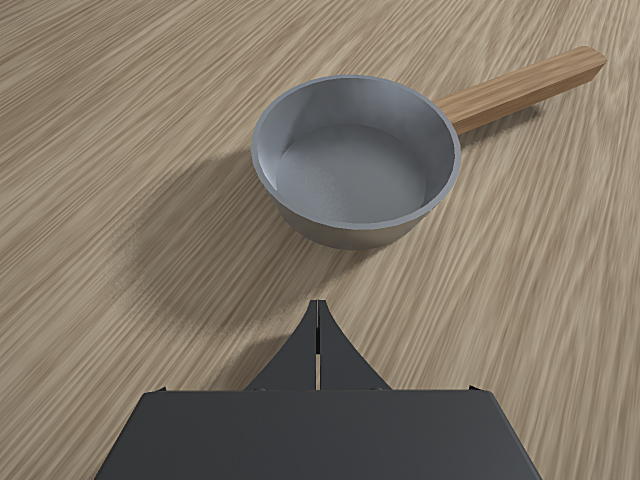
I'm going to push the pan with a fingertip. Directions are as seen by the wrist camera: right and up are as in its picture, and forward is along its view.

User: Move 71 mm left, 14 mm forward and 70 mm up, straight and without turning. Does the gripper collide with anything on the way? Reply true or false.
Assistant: false

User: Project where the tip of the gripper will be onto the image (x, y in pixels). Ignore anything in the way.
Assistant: (189, 179)

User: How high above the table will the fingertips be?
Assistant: 30 mm

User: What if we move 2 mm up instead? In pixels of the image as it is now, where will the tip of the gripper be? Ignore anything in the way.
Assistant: (317, 307)

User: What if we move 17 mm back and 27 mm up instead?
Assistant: (317, 259)

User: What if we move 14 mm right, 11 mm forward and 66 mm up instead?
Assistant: (344, 186)

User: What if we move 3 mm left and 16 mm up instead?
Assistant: (312, 281)

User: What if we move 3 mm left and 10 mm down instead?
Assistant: (311, 331)
